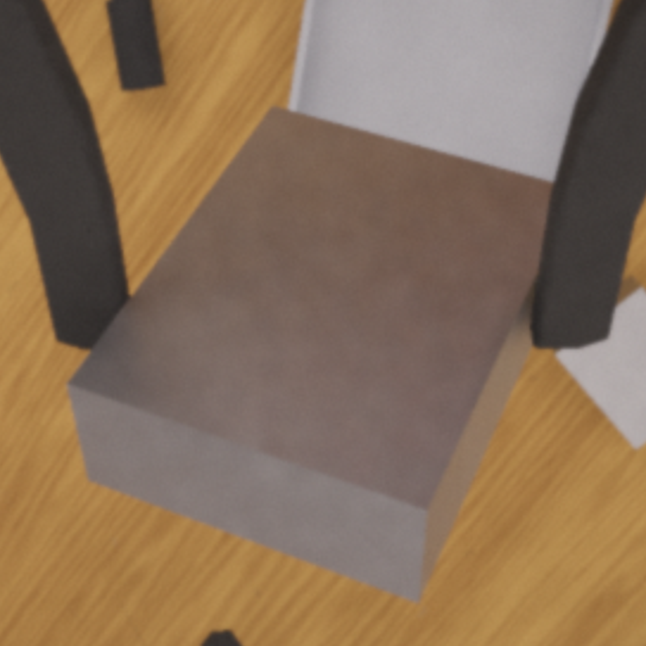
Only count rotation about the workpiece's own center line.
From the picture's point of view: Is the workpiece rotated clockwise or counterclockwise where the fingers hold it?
clockwise
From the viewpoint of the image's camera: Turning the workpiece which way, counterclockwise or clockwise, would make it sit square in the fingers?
counterclockwise
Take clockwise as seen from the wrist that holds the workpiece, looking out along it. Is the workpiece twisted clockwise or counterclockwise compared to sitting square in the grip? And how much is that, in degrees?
24° clockwise
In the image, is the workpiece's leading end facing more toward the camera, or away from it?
away
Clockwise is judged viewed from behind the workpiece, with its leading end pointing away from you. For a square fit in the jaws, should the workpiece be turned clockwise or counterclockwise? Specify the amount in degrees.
24° counterclockwise
